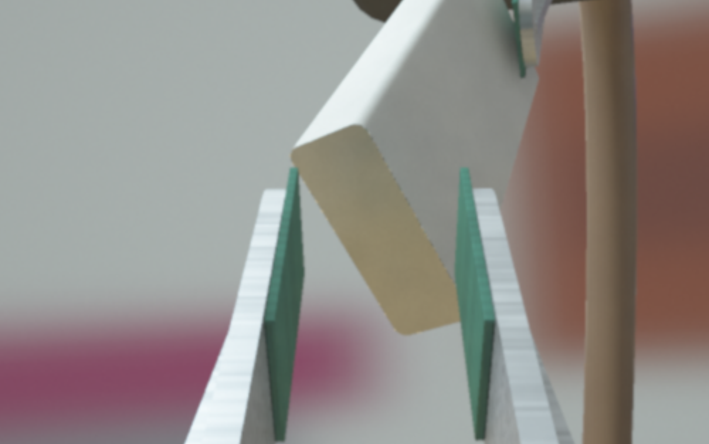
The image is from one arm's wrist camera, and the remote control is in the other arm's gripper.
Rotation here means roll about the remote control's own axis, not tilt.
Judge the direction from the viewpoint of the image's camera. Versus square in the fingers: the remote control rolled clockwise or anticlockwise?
anticlockwise

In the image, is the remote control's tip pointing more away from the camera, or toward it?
toward
